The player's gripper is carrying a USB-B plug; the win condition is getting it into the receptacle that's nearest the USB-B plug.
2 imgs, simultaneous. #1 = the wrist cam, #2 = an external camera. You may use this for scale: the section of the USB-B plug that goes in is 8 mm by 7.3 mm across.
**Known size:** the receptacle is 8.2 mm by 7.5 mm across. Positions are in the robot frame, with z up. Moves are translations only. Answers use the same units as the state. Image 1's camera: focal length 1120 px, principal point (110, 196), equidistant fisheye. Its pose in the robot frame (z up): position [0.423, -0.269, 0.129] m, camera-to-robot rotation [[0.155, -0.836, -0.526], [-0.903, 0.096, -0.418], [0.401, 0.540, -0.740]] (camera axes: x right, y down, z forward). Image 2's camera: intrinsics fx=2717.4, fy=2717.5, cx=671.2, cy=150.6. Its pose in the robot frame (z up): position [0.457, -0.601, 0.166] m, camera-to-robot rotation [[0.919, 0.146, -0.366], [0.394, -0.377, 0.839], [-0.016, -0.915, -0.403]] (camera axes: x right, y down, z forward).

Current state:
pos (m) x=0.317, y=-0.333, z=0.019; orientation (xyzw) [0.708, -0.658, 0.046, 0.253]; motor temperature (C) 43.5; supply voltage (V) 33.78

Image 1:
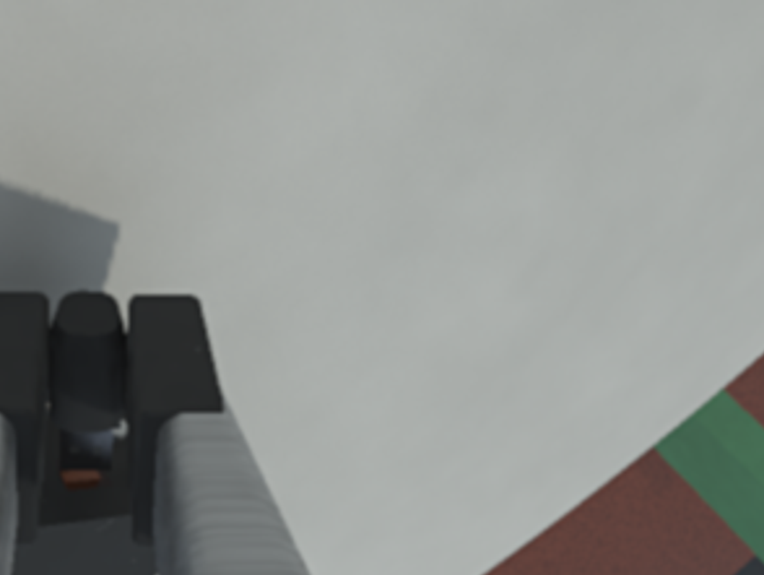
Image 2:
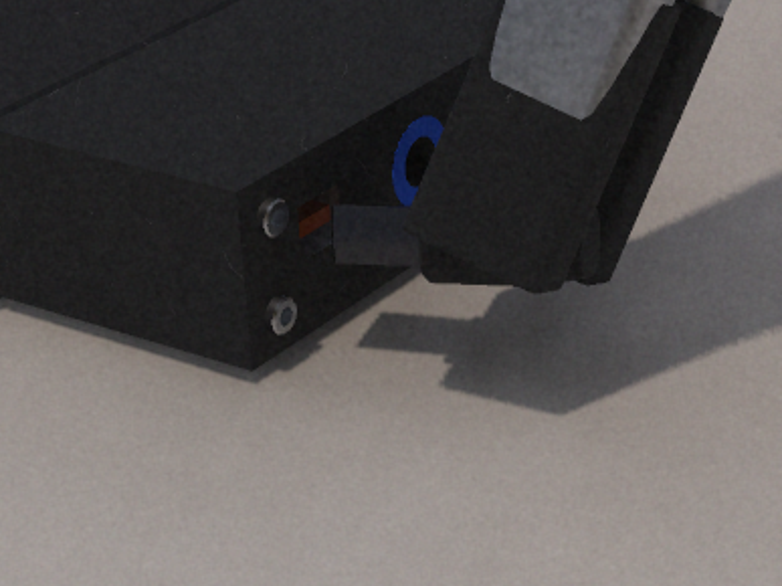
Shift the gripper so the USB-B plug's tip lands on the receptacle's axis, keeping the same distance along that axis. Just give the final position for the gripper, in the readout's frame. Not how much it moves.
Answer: x=0.317, y=-0.333, z=0.020

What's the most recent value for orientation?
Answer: [0.708, -0.658, 0.046, 0.253]
